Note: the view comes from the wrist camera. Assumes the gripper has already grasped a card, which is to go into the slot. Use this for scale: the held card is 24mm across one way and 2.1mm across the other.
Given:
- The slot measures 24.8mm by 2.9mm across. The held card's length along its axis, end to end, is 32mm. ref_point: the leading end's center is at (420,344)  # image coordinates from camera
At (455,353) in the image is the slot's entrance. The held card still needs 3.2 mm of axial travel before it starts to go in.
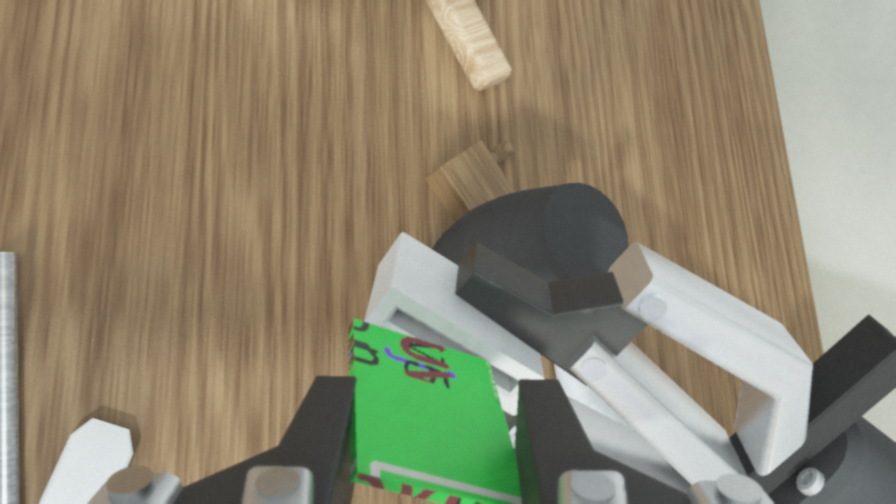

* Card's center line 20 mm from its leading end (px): (434,431)
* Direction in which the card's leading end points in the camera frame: [-0.12, -0.49, 0.86]
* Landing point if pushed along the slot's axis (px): (421,334)

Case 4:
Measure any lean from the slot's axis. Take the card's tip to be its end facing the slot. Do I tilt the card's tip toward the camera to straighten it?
No.

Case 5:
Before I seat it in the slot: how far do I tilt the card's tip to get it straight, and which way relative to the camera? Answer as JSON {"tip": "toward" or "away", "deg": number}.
{"tip": "away", "deg": 6}

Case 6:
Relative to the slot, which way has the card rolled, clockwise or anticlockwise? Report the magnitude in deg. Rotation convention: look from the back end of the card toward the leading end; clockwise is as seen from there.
8° anticlockwise

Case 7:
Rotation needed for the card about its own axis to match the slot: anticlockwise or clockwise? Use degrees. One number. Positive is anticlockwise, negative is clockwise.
-8

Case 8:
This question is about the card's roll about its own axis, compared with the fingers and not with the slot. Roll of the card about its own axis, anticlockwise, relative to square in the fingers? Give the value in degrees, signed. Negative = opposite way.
-25

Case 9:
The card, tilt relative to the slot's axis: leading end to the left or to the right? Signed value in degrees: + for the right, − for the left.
-9

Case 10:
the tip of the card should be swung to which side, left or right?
right

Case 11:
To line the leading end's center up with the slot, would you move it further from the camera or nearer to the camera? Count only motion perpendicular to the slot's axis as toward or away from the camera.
Further
